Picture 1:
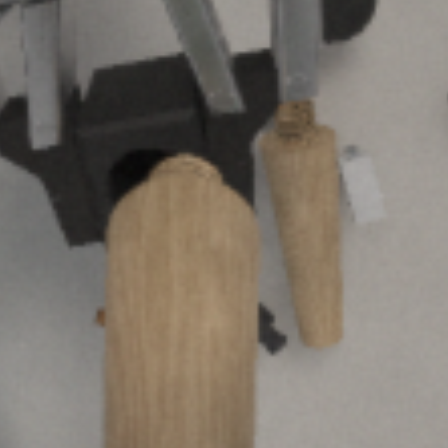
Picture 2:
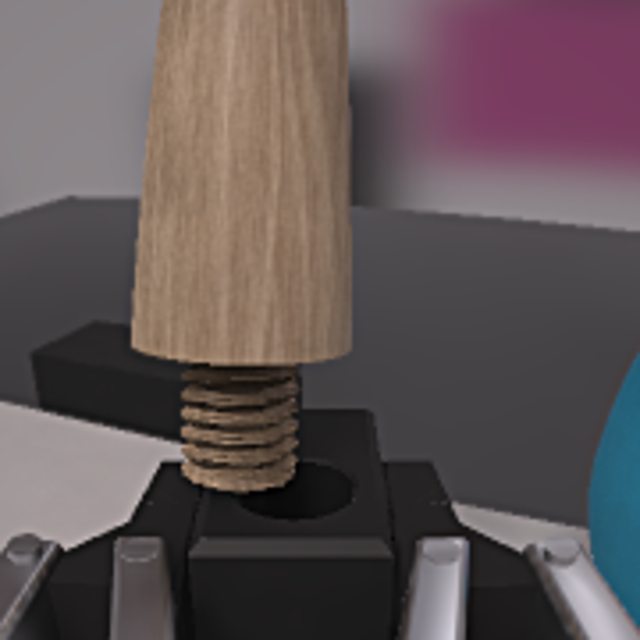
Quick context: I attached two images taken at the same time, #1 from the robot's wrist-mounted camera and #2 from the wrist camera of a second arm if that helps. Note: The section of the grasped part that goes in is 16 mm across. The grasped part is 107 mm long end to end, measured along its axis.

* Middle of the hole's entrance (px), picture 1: [148, 186]
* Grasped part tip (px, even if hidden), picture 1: [185, 186]
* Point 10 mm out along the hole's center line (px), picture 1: [146, 206]
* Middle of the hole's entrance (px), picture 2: [294, 485]
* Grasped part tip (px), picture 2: [239, 473]
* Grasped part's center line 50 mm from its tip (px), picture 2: [250, 97]
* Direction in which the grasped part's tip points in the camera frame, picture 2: [-0.04, 0.97, 0.23]
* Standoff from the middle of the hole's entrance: 1.4 mm
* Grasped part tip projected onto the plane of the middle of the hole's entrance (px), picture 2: [239, 482]
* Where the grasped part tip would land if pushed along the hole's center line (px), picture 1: [185, 183]
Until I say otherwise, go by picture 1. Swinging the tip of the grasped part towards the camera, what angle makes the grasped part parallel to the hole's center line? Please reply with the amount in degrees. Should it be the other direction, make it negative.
-10
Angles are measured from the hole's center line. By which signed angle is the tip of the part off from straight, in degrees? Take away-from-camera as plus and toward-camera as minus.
-10°
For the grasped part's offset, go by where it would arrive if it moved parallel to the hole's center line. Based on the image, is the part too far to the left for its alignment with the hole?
No
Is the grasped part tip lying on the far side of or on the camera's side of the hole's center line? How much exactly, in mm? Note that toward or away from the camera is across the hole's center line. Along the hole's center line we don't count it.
Camera's side, 1.1 mm
